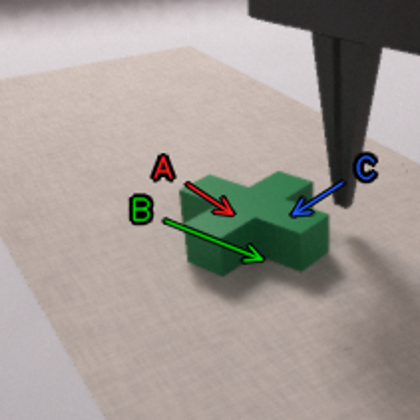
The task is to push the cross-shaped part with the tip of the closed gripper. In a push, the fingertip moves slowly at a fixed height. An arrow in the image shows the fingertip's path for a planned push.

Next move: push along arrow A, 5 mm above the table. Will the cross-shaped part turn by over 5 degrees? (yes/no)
no
